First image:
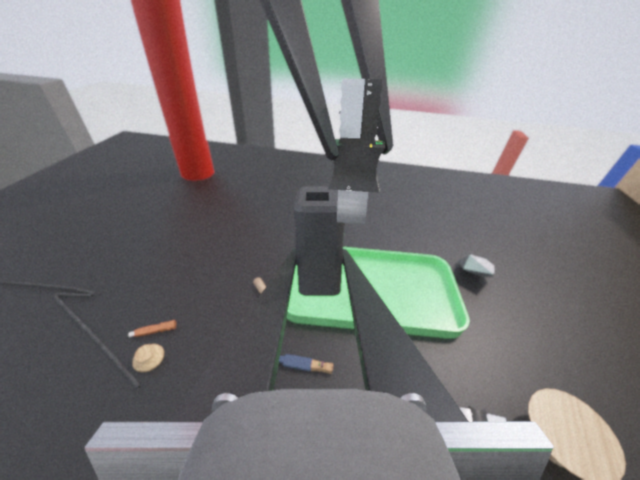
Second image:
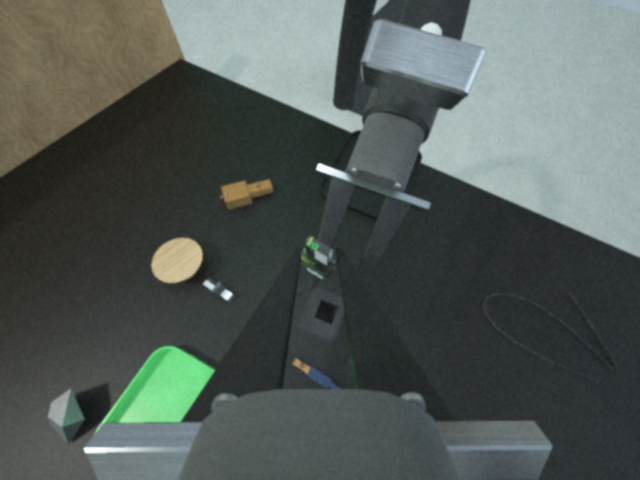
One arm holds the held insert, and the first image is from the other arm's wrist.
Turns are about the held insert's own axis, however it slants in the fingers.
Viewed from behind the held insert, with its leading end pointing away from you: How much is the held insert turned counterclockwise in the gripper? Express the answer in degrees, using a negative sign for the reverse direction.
-32
